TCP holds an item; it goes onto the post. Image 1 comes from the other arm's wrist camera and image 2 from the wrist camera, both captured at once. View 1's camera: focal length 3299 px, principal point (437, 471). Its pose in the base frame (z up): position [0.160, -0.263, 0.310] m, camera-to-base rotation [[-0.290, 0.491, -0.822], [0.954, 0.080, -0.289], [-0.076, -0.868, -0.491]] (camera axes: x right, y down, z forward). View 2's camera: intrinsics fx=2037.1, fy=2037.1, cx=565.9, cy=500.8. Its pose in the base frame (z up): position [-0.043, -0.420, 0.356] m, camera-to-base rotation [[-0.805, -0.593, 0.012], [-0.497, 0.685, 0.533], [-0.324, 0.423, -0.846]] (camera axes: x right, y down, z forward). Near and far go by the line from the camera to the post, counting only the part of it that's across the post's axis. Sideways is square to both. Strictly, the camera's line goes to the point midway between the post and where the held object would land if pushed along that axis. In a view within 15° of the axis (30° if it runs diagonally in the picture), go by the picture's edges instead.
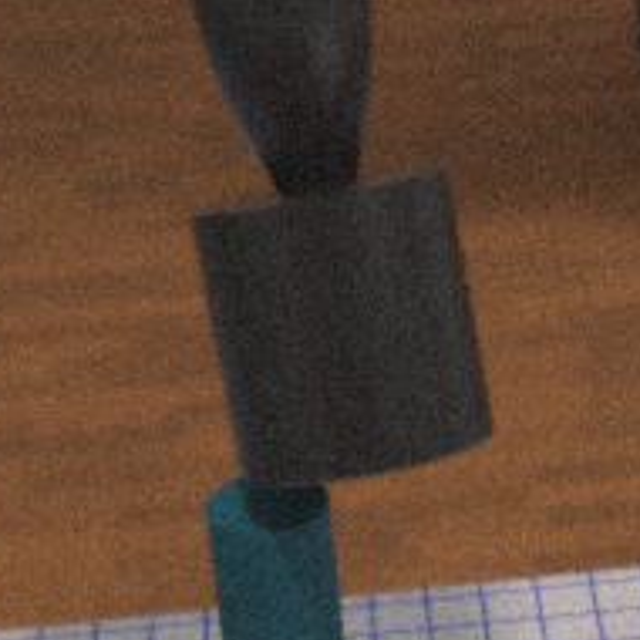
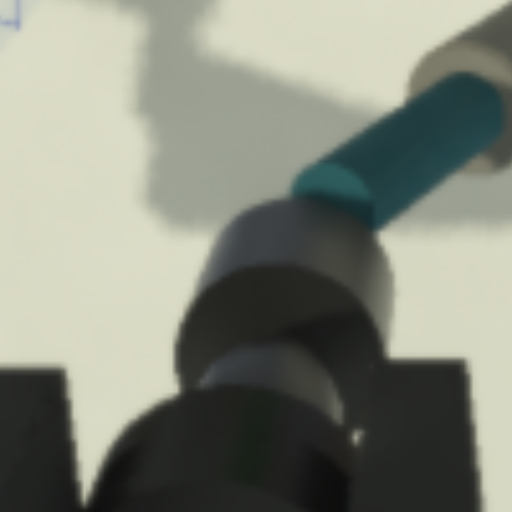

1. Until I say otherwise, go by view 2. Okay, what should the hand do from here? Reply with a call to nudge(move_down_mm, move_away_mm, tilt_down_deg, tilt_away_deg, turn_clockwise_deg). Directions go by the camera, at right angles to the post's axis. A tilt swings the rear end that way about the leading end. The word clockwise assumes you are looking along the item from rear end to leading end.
nudge(-3.9, -5.6, -12, 17, 0)
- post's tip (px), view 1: (267, 502)
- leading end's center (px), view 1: (368, 457)
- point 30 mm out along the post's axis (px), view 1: (216, 69)
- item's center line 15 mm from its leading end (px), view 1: (324, 225)
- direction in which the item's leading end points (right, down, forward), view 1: [0.18, 0.97, 0.16]
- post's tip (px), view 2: (330, 208)
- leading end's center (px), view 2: (299, 289)
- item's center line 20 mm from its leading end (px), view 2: (277, 376)
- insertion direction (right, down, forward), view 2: [0.32, -0.42, 0.85]
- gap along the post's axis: 3.0 mm
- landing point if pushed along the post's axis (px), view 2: (314, 278)
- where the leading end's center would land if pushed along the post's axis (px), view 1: (372, 497)

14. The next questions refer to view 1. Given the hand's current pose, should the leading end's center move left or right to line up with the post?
left

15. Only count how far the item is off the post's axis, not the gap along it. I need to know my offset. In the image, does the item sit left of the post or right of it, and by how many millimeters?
Right of it, 6.7 mm
